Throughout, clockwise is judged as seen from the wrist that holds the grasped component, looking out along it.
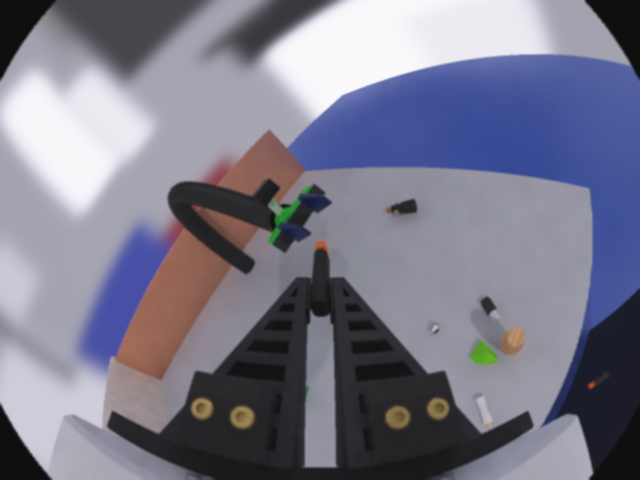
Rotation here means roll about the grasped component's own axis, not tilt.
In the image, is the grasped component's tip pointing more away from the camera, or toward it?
Away

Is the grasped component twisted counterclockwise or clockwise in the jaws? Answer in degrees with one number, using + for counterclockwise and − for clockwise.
14
